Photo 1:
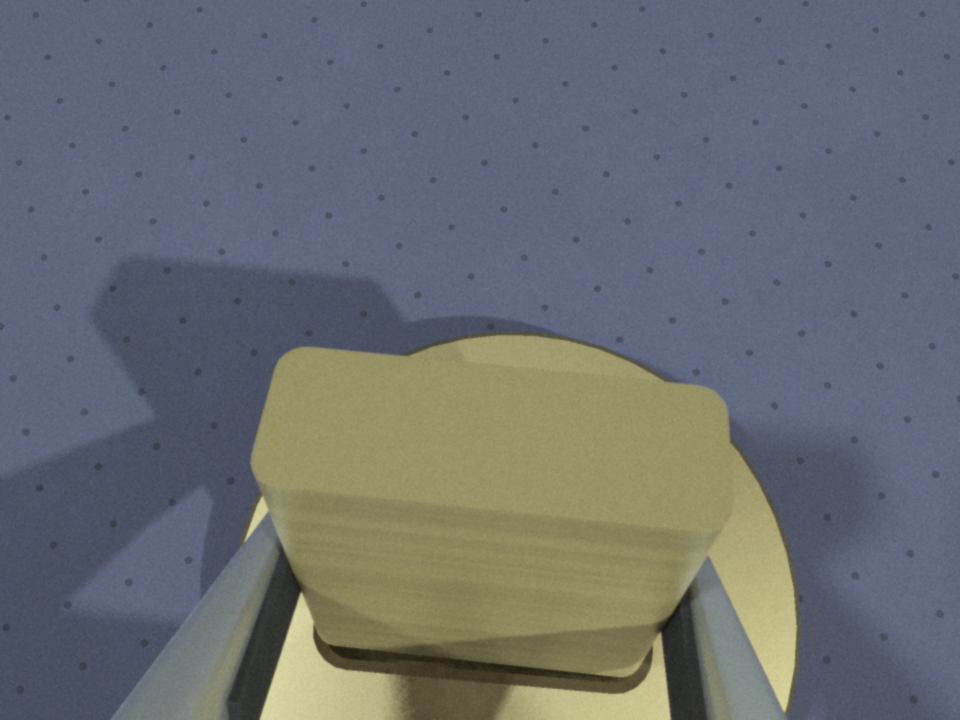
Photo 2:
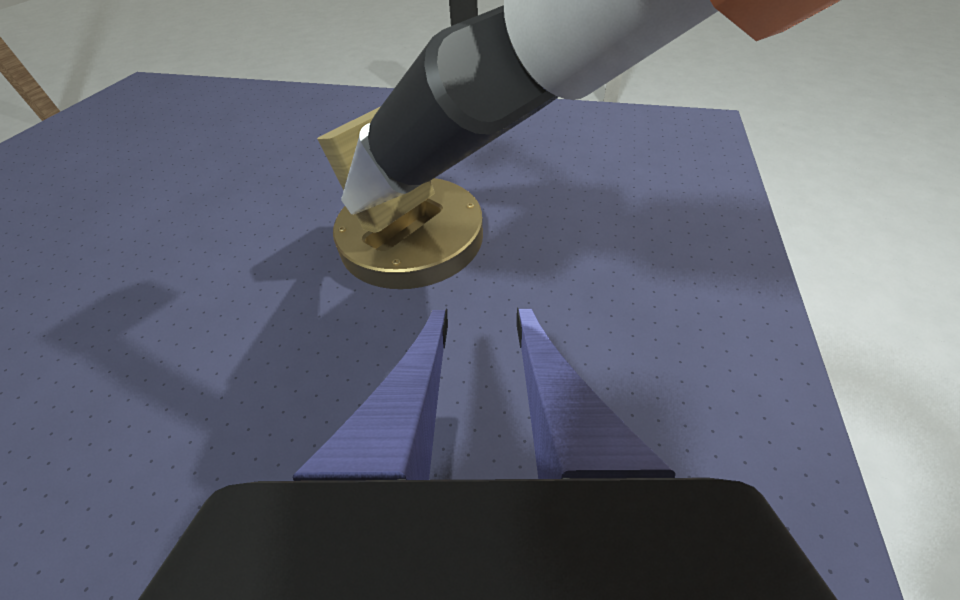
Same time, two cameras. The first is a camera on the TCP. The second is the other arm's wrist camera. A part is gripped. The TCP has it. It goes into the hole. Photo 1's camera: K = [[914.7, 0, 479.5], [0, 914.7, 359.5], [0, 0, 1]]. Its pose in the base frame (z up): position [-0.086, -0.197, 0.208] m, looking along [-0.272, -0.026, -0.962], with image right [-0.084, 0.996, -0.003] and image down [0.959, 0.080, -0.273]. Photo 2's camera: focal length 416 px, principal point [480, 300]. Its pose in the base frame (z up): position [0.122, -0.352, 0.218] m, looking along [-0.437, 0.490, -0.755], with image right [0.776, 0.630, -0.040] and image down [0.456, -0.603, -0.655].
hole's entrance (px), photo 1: [484, 607]
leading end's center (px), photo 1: [481, 605]
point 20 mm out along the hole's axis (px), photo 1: [485, 605]
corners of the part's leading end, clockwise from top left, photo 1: [334, 536], [641, 569], [641, 679], [312, 643]
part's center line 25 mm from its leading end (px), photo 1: [485, 554]
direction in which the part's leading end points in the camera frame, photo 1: [-0.02, 0.55, 0.83]
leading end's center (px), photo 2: [400, 210]
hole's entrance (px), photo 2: [403, 222]
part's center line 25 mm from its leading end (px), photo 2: [386, 178]
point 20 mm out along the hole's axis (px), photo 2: [398, 200]
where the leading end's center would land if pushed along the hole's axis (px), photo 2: [402, 222]
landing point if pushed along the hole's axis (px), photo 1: [481, 605]
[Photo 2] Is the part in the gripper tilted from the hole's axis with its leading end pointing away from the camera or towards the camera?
towards
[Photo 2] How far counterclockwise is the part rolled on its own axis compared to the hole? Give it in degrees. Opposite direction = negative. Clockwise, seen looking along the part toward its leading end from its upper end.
-1.2
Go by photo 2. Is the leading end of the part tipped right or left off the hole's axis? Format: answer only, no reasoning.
right
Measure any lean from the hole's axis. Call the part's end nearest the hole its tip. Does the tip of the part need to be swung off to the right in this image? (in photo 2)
No.
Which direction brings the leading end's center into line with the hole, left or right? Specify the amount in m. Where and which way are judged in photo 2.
right, 0.0006 m
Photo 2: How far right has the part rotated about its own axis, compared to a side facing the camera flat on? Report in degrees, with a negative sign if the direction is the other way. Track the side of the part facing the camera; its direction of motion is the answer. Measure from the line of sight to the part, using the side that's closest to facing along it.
29.6
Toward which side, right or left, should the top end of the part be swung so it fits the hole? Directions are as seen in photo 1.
left
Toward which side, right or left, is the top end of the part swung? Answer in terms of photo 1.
right
